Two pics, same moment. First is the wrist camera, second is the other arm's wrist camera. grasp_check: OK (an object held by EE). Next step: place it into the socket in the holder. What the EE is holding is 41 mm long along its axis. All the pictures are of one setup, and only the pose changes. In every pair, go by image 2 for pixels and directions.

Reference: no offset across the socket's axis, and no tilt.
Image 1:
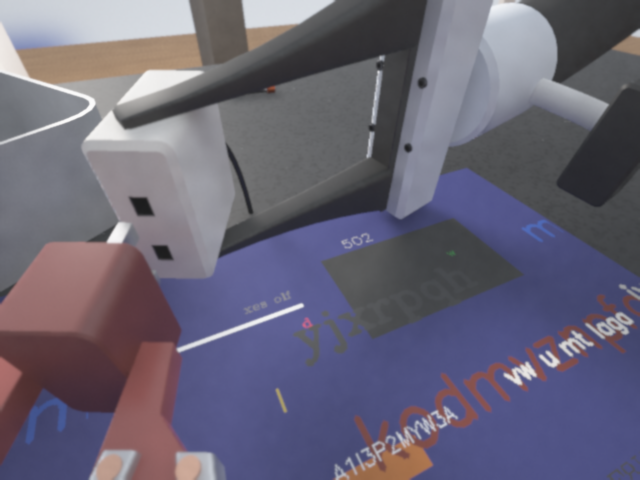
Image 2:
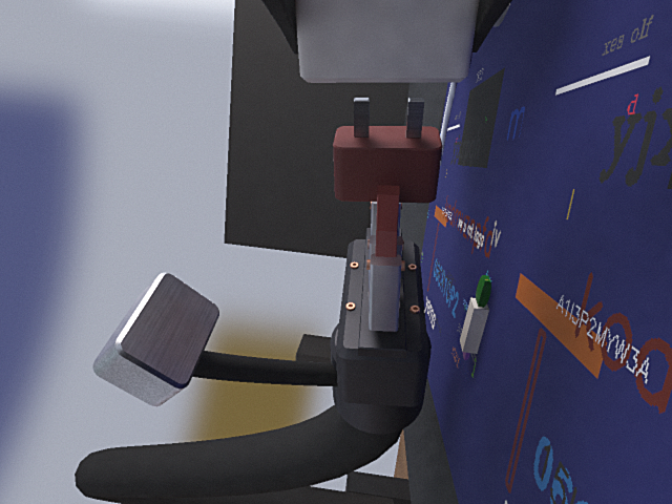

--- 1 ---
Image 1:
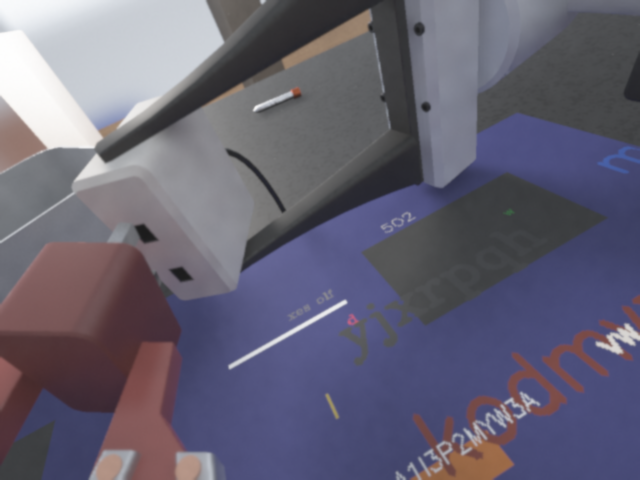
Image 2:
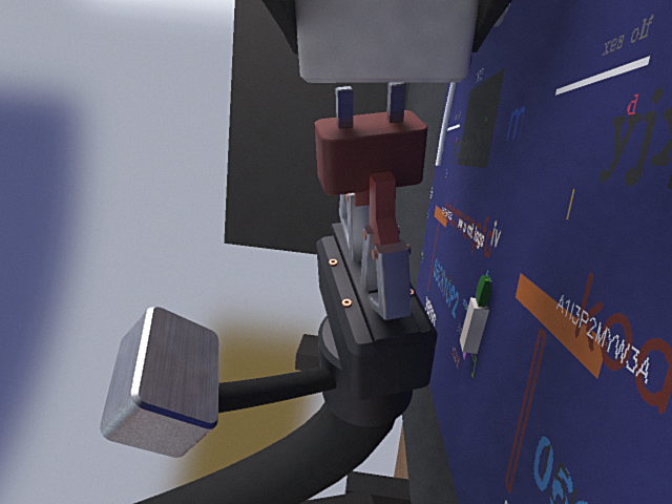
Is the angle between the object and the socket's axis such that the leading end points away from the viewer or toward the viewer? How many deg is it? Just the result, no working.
0°
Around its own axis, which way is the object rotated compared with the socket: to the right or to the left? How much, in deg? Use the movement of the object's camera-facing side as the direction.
17° right
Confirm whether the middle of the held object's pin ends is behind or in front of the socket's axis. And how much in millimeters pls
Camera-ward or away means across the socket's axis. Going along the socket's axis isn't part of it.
1 mm behind
